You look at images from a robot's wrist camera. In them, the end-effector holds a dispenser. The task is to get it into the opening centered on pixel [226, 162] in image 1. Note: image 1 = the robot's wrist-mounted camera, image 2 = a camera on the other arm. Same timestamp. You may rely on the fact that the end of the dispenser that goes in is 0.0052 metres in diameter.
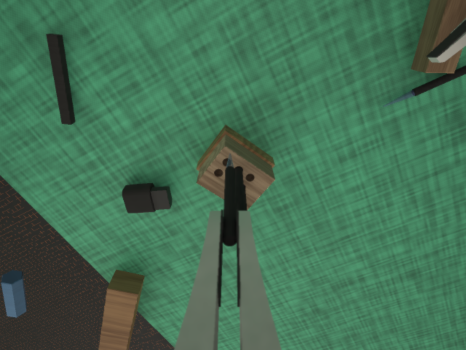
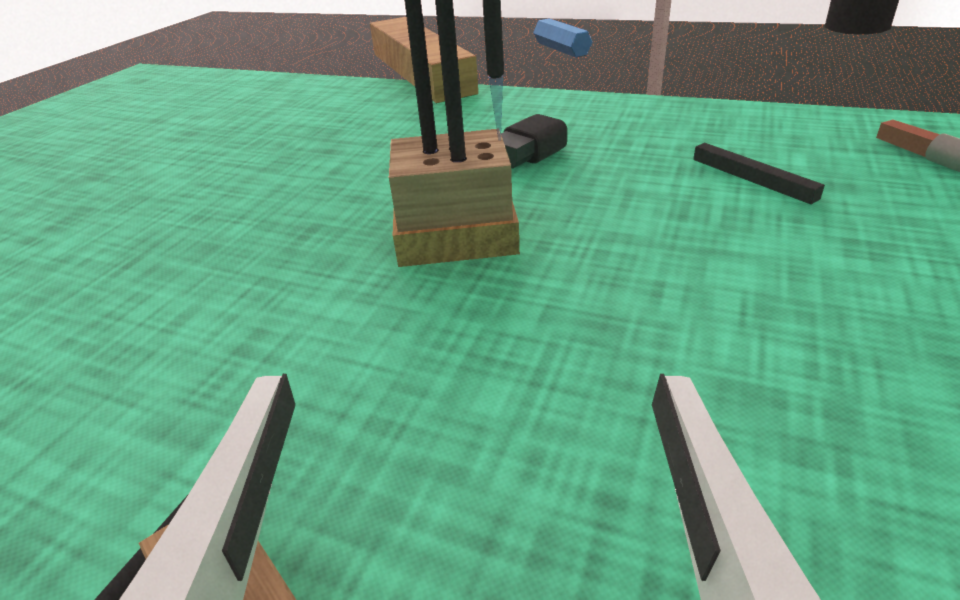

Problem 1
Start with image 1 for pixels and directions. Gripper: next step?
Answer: Move the dispenser 2.0 mm to the left and 11.5 mm away from the viewer. Then guide it straight in.
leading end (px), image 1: (230, 154)
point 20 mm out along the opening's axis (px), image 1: (226, 175)
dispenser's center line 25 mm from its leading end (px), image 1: (230, 171)
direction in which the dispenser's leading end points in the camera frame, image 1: [-0.01, -0.48, 0.88]
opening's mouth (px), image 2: (485, 156)
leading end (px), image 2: (499, 139)
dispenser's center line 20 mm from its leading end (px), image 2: (496, 85)
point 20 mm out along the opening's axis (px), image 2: (482, 106)
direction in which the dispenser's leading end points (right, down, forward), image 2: [0.07, 0.80, 0.60]
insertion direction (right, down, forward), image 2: [0.06, 0.80, 0.60]
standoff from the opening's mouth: 10.6 mm
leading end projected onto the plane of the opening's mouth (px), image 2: (500, 166)
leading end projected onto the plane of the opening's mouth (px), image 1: (230, 148)
